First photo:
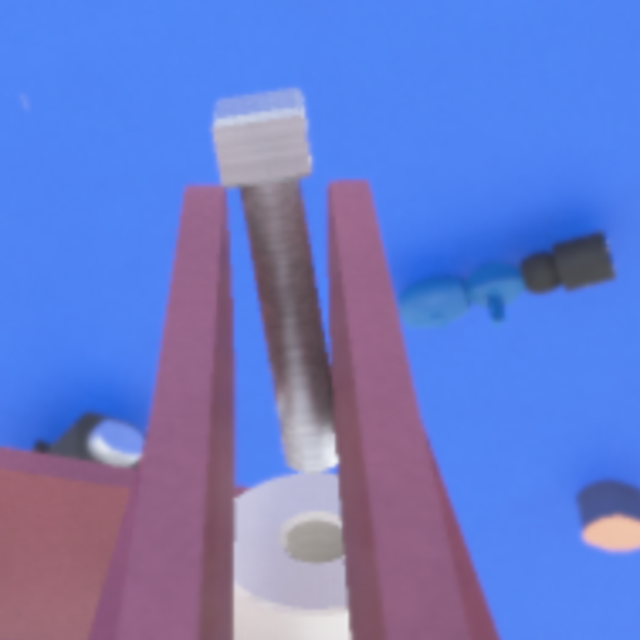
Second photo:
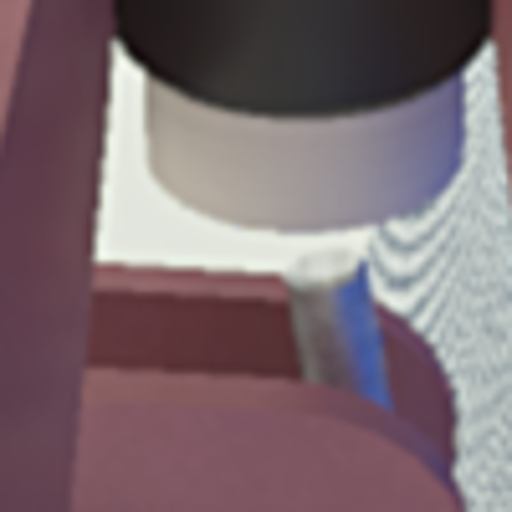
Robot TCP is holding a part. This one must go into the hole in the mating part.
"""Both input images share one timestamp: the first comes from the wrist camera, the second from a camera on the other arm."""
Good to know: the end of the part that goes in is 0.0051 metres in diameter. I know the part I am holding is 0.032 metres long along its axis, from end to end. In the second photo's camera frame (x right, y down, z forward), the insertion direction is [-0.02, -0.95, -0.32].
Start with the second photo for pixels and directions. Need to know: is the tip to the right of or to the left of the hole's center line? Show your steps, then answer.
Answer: Tip at [325, 263], hole at [304, 155]
Gap along the axis ≈ 7.4 mm
Pushed straight in, it lands at [324, 154]
Its miss has a component of 19.8 px to the right
Scale that way ≈ 16.89 px/mm
Offset = 19.8 / 16.89 = 1.2 mm
Final answer: Right
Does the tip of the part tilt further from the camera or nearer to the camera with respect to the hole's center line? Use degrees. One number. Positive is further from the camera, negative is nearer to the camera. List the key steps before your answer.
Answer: Tip at [325, 263]
10 mm back along its center line: [352, 413]
If it were straight, that would be at [326, 405]
The difference has a component of 11.6 px nearer to the camera
At about 9.77 px/mm, that's 11.6 / 9.77 = 1.2 mm
Its back end leans asin(1.2 / 10) = 7° that way, so its tip points further from the camera
Final answer: 7
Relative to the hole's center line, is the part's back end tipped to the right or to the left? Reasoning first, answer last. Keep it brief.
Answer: Tip at [325, 263]
10 mm back along its center line: [352, 413]
If it were straight, that would be at [326, 405]
The difference has a component of 25.3 px to the right
At about 16.26 px/mm, that's 25.3 / 16.26 = 1.6 mm
Its back end leans asin(1.6 / 10) = 9° that way, so its tip points to the left
Final answer: Right
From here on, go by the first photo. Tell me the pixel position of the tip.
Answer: [314, 460]
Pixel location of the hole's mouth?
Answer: [316, 536]
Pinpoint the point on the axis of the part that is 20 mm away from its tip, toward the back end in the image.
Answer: [280, 246]
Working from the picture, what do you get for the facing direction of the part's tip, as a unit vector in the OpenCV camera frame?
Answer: [0.16, 0.94, 0.30]
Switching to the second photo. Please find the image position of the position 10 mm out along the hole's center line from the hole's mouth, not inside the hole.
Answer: [306, 301]
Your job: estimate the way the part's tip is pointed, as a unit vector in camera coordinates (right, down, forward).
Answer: [-0.17, -0.96, -0.20]
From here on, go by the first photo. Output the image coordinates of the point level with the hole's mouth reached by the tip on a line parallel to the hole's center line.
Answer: [316, 527]
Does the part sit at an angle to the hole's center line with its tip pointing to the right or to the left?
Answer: Right
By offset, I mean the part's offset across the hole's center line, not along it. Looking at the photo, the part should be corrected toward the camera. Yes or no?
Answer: Yes
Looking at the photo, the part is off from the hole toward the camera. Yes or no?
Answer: No
